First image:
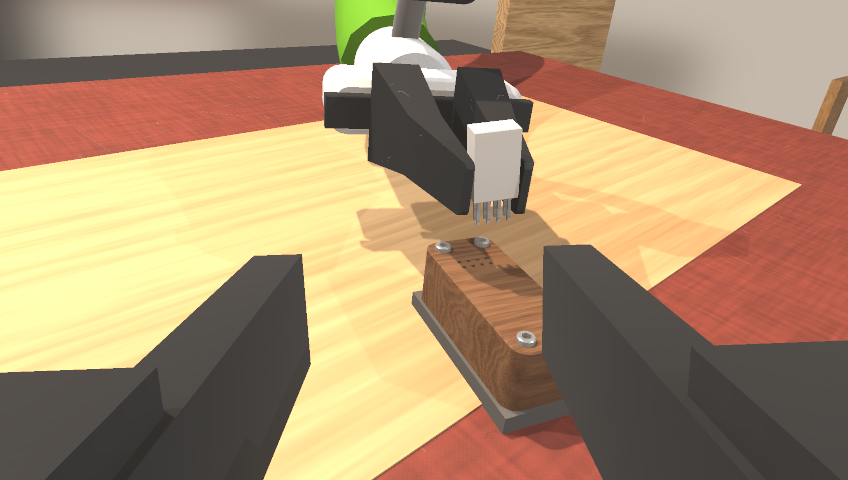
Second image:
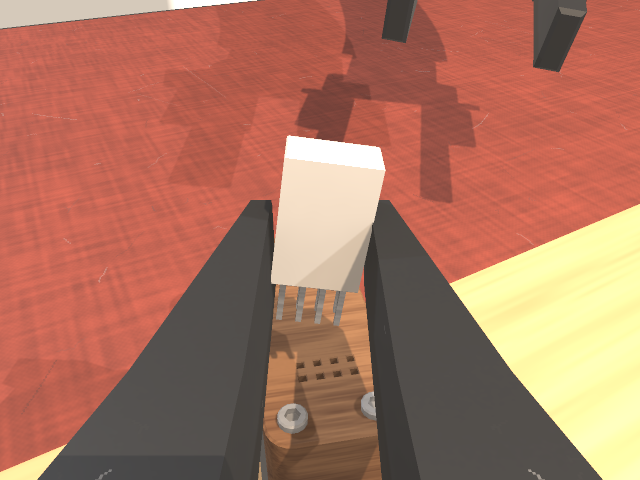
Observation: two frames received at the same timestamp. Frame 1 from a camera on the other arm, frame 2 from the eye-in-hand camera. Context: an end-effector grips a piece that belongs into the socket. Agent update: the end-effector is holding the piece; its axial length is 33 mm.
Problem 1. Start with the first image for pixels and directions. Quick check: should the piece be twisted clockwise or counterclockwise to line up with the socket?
counterclockwise

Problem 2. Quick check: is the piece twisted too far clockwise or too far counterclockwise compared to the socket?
clockwise

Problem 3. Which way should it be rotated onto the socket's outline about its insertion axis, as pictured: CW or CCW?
CCW

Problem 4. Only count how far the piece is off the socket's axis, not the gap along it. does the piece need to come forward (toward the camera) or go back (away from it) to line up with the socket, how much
forward, 2.3 mm

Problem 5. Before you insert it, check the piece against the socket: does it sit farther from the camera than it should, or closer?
Farther

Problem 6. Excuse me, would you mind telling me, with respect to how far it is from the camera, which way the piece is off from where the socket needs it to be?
Too far from the camera

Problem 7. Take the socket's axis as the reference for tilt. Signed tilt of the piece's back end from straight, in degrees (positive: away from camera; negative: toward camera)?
-5.1°

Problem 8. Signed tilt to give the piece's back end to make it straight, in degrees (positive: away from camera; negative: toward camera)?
+5.1°

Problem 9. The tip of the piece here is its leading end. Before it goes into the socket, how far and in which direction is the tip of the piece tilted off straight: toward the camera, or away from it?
5.1° away from the camera

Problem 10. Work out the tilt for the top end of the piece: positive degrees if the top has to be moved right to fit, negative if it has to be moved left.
+6.4°

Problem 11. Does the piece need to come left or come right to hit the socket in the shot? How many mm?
Left, 3.0 mm

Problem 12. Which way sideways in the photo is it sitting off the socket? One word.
right
